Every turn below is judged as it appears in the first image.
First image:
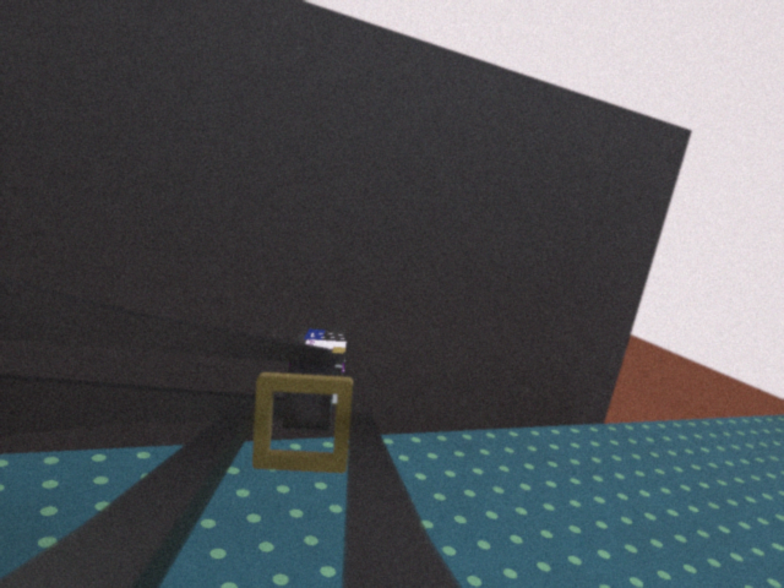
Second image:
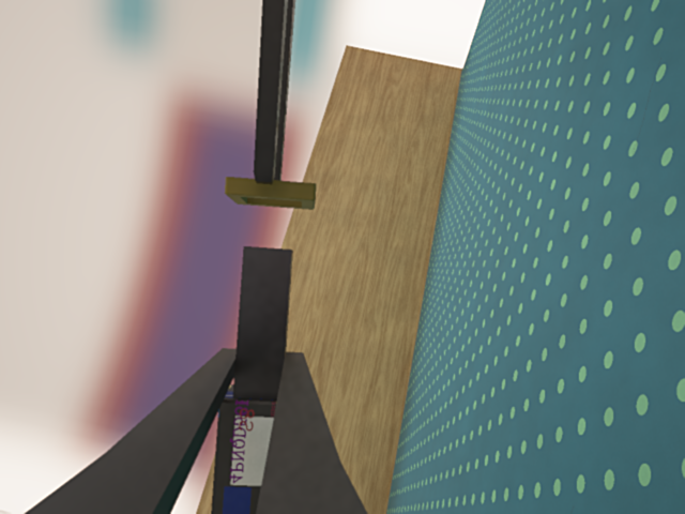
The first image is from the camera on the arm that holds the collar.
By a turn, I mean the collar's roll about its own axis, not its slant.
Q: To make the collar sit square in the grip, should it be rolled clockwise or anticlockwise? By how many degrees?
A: 0°
